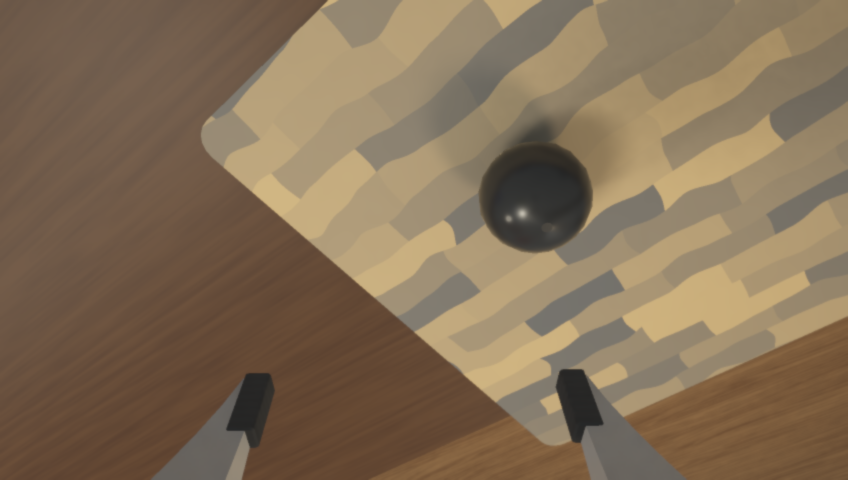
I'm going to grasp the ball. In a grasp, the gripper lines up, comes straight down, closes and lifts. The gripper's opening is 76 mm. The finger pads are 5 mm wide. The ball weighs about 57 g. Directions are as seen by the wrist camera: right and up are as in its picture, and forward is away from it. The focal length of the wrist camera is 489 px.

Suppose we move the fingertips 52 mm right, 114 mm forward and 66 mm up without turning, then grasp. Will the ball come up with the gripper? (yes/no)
yes

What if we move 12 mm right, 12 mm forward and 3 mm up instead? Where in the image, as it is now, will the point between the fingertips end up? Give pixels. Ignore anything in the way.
(456, 358)

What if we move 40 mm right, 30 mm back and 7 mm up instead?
(607, 387)

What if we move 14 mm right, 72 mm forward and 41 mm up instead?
(453, 231)
